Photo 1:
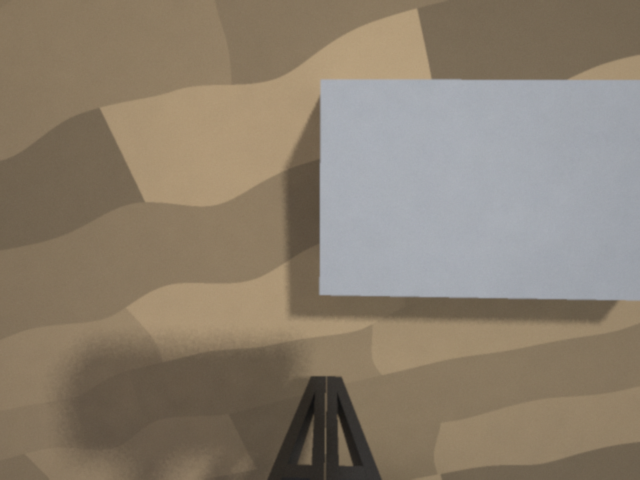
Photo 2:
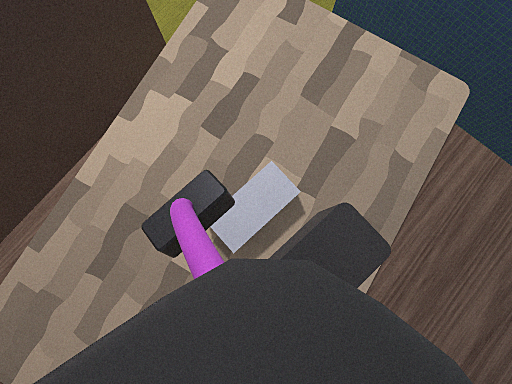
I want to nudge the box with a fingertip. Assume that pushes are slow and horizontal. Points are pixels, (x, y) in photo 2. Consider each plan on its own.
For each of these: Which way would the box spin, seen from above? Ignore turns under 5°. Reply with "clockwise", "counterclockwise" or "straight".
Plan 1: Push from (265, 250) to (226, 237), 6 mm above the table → clockwise
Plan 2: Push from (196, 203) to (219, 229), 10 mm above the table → counterclockwise
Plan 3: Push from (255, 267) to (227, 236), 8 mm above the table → clockwise
